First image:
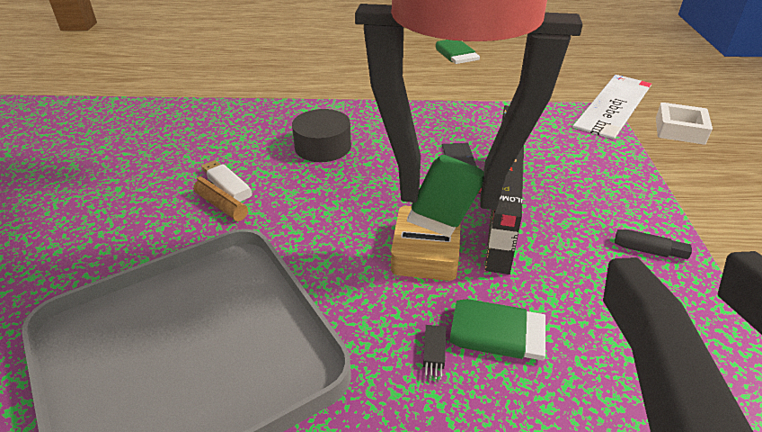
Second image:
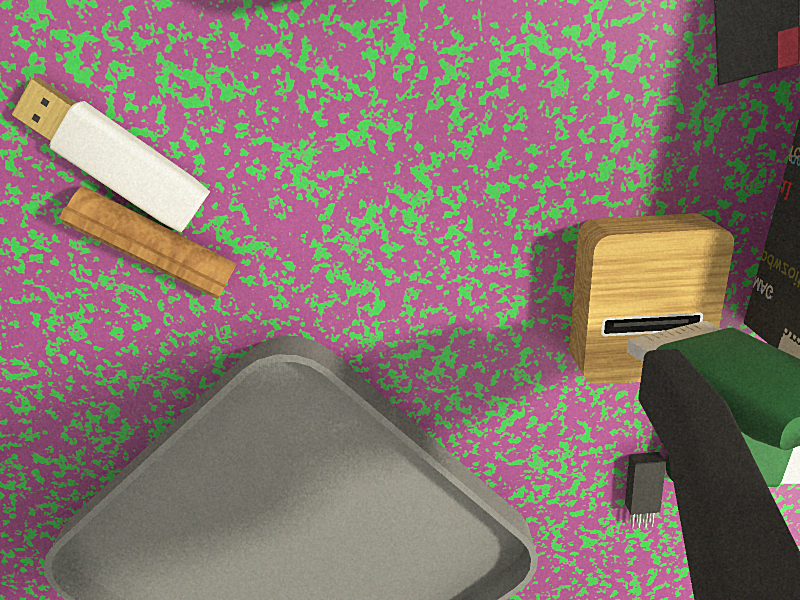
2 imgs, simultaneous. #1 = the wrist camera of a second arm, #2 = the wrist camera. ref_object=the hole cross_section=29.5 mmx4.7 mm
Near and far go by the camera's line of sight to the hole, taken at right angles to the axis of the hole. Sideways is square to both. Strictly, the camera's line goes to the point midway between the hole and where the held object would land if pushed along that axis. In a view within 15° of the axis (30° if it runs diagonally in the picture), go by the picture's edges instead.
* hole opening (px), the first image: x=425, y=236
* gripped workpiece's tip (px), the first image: x=428, y=227
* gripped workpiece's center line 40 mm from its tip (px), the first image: x=454, y=178
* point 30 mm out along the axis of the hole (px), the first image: x=428, y=198
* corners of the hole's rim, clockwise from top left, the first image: x=403, y=232, x=449, y=236, x=449, y=241, x=402, y=237
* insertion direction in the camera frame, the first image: [0.00, 0.78, 0.63]
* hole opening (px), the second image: x=652, y=324
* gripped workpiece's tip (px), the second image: x=666, y=335
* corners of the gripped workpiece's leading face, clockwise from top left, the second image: x=627, y=339, x=705, y=320, x=703, y=332, x=626, y=352
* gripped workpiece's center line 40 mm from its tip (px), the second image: x=786, y=402
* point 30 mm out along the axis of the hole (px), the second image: x=697, y=374
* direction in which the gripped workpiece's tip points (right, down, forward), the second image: [-0.37, -0.35, 0.86]
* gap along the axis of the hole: 7.7 mm
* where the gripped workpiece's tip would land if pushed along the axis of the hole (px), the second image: x=656, y=324
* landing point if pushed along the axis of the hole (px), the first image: x=427, y=237
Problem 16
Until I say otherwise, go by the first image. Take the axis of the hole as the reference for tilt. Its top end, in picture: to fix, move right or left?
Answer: left
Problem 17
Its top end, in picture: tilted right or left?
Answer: right
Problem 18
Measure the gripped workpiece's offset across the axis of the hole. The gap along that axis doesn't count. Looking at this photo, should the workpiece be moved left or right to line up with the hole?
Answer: It should be moved left.
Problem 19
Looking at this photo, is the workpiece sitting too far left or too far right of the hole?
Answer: It's sitting too far right.
